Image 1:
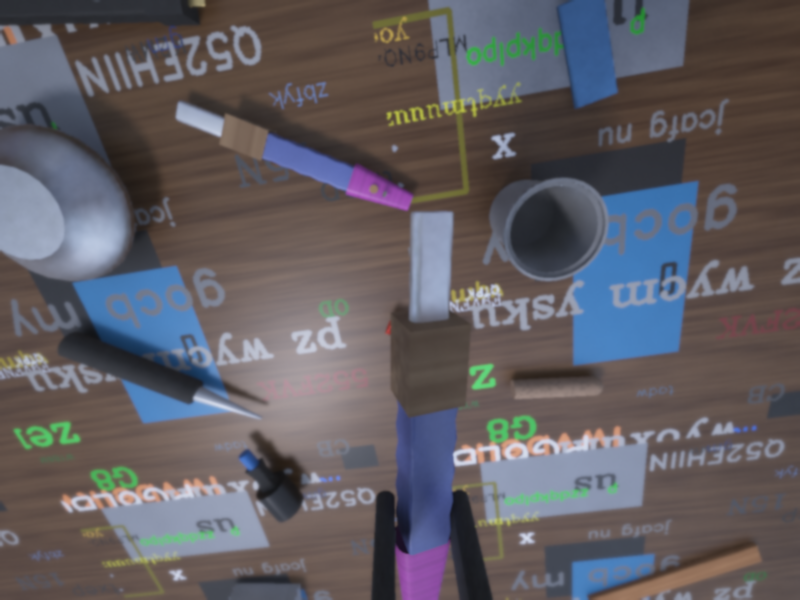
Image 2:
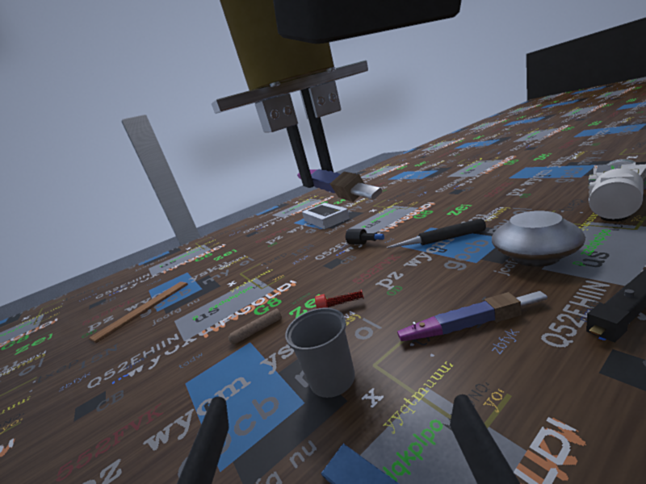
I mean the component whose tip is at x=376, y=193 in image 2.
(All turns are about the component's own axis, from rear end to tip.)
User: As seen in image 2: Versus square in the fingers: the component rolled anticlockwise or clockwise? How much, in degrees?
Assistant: 19° anticlockwise
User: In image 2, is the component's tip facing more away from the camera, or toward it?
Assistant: Toward
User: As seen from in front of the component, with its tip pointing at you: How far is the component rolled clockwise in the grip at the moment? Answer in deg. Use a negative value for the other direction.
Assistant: -19
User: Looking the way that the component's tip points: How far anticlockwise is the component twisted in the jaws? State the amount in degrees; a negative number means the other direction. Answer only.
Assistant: -19
